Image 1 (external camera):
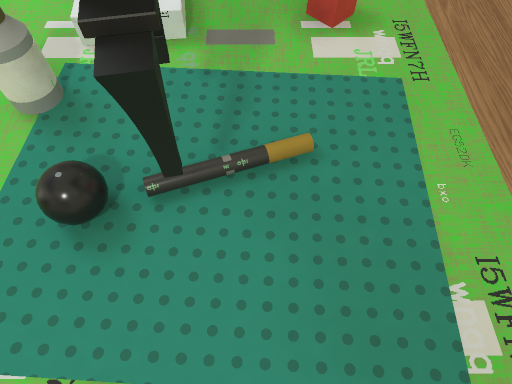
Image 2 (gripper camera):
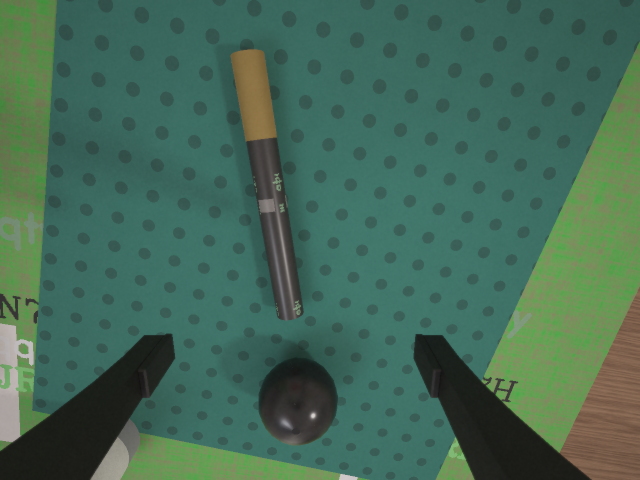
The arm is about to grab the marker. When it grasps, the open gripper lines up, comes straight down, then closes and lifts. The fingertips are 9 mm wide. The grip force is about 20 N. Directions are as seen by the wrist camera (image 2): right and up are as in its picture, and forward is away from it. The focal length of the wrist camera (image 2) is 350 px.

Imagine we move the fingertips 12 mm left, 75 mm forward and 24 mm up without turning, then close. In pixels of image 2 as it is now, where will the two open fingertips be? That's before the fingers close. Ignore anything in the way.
[209, 260] and [355, 260]

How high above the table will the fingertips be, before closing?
16 mm

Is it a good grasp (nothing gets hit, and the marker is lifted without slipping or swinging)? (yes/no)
no

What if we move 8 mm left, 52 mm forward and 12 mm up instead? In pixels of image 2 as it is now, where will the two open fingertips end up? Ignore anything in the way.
[202, 288] and [367, 288]

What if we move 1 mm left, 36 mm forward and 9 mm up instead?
[207, 299] and [390, 299]

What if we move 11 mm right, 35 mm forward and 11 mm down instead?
[232, 345] and [416, 346]
